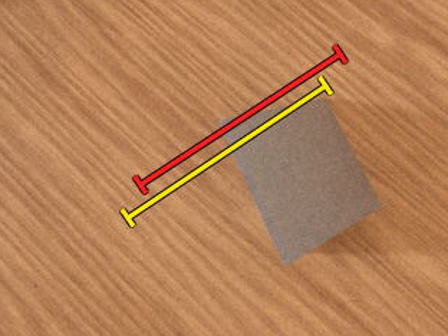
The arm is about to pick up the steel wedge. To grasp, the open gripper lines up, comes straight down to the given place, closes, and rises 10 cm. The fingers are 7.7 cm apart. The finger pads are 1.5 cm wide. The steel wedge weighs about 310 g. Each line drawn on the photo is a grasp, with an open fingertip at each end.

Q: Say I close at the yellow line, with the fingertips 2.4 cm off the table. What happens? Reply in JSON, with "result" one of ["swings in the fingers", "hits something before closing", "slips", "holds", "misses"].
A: {"result": "swings in the fingers"}
